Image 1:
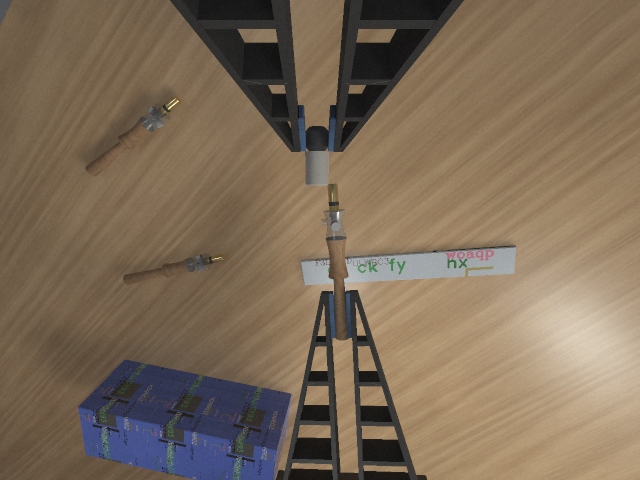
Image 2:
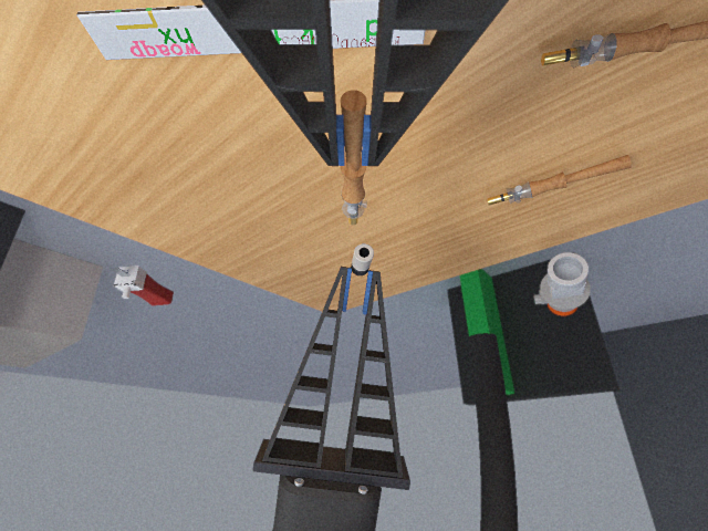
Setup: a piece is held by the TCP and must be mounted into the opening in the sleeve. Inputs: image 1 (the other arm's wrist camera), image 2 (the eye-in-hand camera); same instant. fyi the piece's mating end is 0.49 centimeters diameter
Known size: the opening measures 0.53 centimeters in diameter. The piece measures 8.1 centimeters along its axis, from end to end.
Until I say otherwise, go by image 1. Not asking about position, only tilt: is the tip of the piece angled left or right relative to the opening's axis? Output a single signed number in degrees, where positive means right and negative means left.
-4

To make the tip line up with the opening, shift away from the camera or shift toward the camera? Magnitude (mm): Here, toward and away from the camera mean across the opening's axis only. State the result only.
toward, 16.5 mm

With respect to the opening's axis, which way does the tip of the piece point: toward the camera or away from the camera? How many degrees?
0°
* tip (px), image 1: (332, 183)
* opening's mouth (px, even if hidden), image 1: (317, 184)
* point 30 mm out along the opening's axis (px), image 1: (317, 251)
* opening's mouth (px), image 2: (364, 252)
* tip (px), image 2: (353, 221)
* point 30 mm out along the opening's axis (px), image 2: (371, 225)
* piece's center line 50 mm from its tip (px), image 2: (353, 161)
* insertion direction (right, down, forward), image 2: [-0.07, 0.32, 0.94]
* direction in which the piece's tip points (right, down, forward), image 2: [0.01, 0.32, 0.95]
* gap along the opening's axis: 0.3 mm
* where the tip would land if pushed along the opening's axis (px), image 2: (353, 221)
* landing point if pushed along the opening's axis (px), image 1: (332, 183)

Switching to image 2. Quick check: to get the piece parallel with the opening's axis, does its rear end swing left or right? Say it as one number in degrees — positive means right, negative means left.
4

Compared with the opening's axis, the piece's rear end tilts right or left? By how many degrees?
left, 4°
